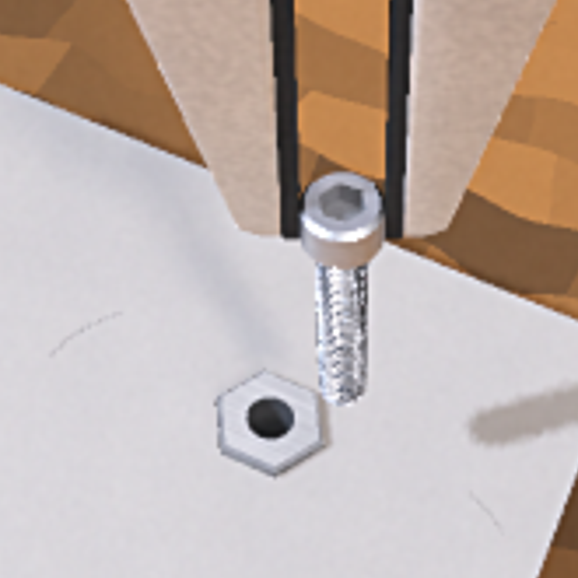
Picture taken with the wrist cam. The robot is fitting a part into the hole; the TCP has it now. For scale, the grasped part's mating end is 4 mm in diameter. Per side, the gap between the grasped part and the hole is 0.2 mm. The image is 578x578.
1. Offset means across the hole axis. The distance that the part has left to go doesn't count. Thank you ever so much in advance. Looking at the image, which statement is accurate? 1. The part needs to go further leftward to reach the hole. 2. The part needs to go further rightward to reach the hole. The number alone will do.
1

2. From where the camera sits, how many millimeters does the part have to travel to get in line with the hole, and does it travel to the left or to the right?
5.6 mm, to the left

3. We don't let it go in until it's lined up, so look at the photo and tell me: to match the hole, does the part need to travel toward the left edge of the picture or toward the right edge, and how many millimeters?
Toward the left edge, 5.6 mm

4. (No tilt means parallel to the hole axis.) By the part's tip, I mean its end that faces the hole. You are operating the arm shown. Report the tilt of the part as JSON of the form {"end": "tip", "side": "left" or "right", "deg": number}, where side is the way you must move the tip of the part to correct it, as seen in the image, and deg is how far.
{"end": "tip", "side": "left", "deg": 6}

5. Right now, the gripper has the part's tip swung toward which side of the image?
Right

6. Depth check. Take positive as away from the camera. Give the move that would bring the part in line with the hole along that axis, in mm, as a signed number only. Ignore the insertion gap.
+3.2
